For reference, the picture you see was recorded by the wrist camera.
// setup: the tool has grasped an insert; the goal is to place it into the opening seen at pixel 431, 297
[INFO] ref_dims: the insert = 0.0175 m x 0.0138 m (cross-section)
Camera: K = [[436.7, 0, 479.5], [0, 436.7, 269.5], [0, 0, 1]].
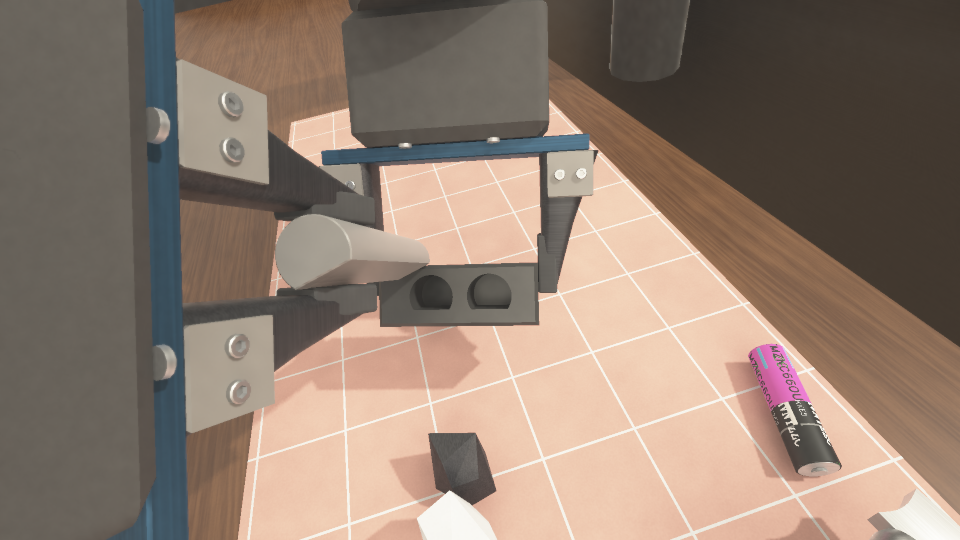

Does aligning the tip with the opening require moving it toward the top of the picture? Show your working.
Tip at (408, 260), opening at (431, 297)
Gap along the axis ≈ 0.5 mm
Pushed straight in, it lands at (408, 260)
Its miss has a component of 38.6 px toward the top of the picture
Scale that way ≈ 2.49 px/mm
Offset = 38.6 / 2.49 = 15.5 mm
So: No
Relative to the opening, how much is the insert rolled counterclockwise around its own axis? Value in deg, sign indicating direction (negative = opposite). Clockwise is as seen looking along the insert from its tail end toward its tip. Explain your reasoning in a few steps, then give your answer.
Across its tip, its midline runs from (400, 245) to (416, 275)
Matched to the opening, that would run from (408, 243) to (409, 277)
So it's rolled about 26° counterclockwise
So: 26
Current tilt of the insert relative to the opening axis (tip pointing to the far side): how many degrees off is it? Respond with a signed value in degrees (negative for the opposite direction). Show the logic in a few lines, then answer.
Tip at (408, 260)
50 mm back along its center line: (364, 257)
If it were straight, that would be at (358, 257)
The difference has a component of 6.0 px to the near side
At about 3.32 px/mm, that's 6.0 / 3.32 = 1.8 mm
Its tail end leans asin(1.8 / 50) = 2° that way, so its tip points to the far side
So: 2
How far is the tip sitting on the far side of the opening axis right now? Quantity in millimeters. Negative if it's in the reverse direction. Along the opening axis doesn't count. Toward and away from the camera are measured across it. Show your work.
Tip at (408, 260), opening at (431, 297)
Gap along the axis ≈ 0.5 mm
Pushed straight in, it lands at (408, 260)
Its miss has a component of 18.6 px to the far side
Scale that way ≈ 2.42 px/mm
Offset = 18.6 / 2.42 = 7.7 mm
So: 7.7
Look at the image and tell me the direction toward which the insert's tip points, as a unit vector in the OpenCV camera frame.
[0.09, -0.01, 1.00]
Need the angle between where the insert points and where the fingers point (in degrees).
17
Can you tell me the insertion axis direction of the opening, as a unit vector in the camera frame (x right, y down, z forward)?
[0.13, -0.01, 0.99]
